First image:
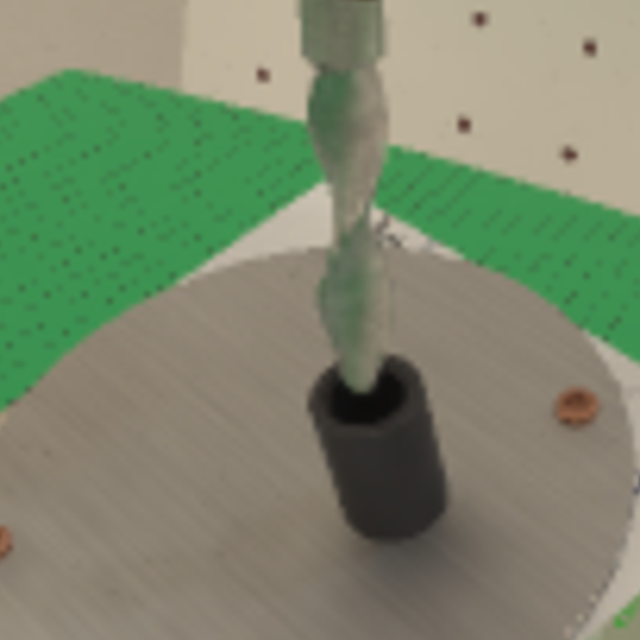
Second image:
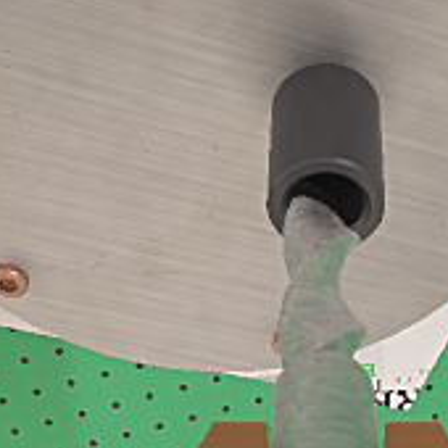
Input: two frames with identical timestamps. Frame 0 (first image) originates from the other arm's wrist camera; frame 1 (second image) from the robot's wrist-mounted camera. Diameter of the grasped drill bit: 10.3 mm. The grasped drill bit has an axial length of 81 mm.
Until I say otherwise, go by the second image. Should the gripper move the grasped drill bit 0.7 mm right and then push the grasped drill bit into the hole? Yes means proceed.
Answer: No. Swing the grasped drill bit's rear end 18° away from the camera, pivoting on its leading end. Then make that move, and push it straight in.
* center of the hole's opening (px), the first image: [365, 392]
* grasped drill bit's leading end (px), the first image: [357, 373]
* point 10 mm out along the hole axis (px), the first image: [350, 340]
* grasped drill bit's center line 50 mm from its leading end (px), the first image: [341, 17]
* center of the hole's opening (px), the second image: [325, 208]
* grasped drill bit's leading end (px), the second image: [321, 223]
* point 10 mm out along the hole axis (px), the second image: [325, 257]
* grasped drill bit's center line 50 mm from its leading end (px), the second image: [324, 418]
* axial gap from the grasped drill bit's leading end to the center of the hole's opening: 3.3 mm
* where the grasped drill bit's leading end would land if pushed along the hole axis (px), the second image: [321, 207]
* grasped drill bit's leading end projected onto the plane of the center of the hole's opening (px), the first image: [362, 390]
